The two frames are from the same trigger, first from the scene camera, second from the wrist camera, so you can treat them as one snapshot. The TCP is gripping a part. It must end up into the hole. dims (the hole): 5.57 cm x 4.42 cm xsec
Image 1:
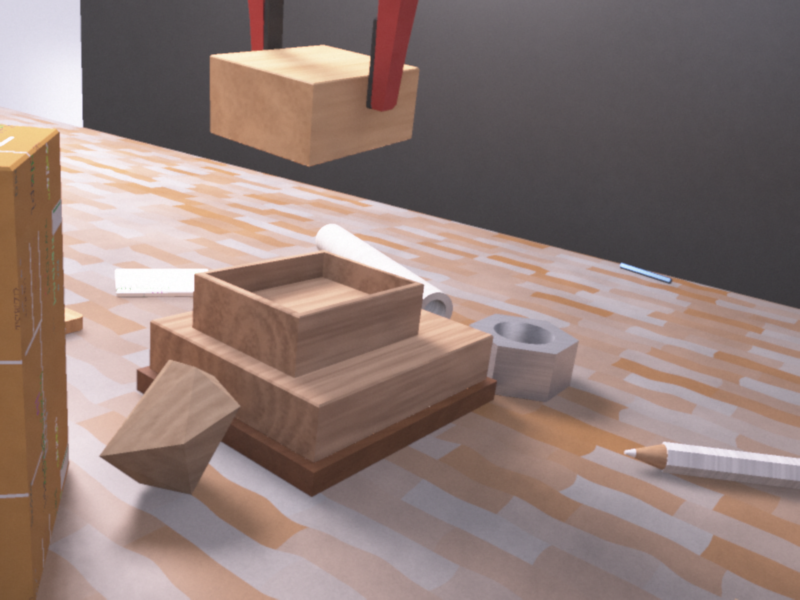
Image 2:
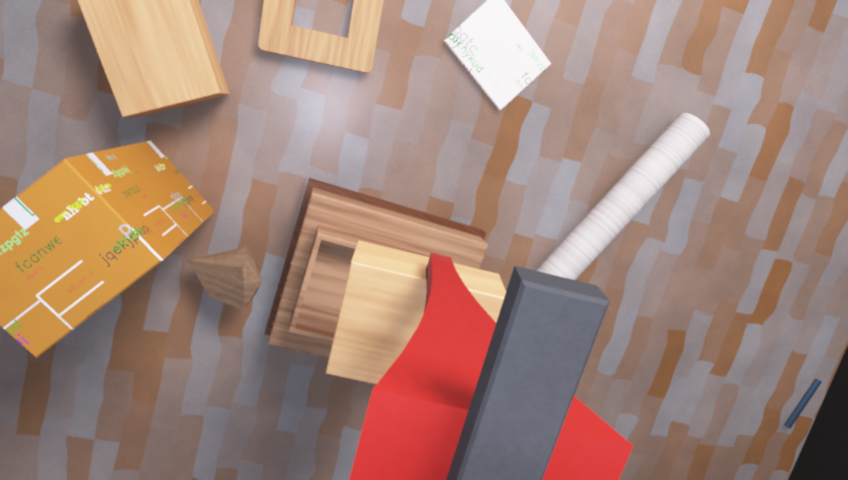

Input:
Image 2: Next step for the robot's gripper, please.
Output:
Tilt the part's tail end 9° right, pivoting on its leading end. Roll it 4° clockwise, as seen from its tail end. Shift the part 1.89 cm left and 0.71 cm farther from the camera. Then guide it straight in.
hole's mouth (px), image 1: [313, 278]
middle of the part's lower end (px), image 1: [315, 136]
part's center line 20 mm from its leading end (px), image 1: [318, 76]
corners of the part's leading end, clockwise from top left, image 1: [210, 132], [319, 112], [411, 139], [309, 167]
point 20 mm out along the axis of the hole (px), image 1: [318, 220]
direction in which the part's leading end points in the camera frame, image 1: [-0.11, 0.88, 0.46]
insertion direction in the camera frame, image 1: [-0.12, 0.94, 0.31]
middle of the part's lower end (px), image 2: [415, 308]
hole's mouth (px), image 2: [366, 299]
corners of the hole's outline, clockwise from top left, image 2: [321, 239], [436, 271], [408, 355], [294, 328]
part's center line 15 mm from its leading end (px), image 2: [415, 324]
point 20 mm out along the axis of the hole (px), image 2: [369, 315]
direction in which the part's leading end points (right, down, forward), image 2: [-0.01, -0.29, 0.96]
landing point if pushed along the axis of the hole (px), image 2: [401, 274]
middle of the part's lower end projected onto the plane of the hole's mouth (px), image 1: [305, 261]
